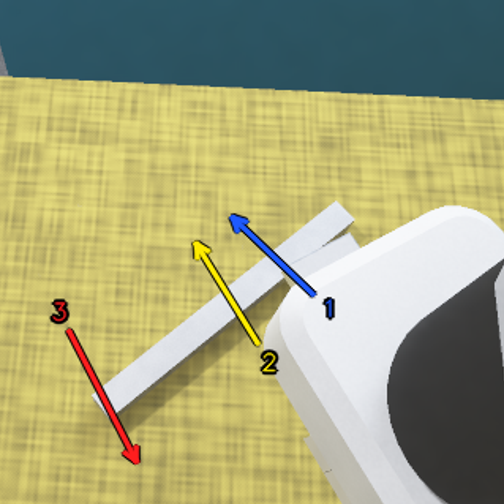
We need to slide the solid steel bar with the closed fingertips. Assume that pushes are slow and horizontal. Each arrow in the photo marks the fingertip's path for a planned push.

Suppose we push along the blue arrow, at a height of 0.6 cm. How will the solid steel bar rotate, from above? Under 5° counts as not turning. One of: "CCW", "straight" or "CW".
CCW
